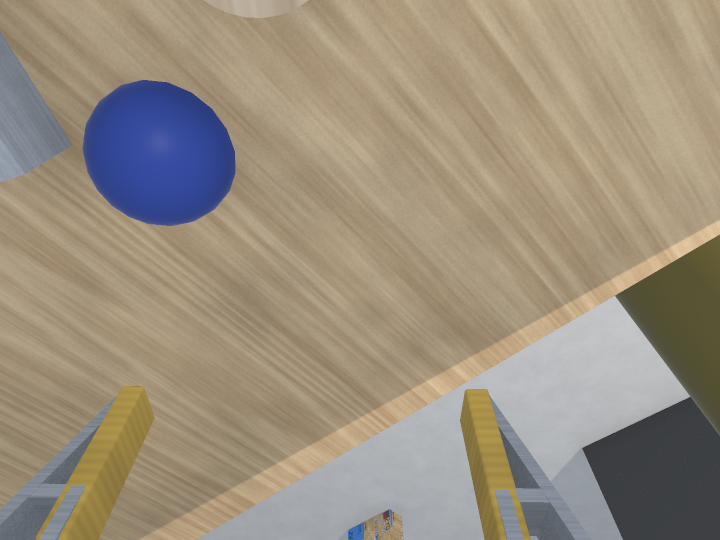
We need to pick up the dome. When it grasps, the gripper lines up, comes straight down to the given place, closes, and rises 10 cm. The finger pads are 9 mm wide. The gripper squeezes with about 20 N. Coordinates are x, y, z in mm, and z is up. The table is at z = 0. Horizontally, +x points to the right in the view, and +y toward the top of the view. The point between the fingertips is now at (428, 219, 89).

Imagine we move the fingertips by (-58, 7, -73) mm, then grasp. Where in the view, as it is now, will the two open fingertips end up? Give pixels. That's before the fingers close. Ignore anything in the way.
(61, 232) and (269, 234)

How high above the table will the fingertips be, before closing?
16 mm

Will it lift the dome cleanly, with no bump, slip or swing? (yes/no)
no
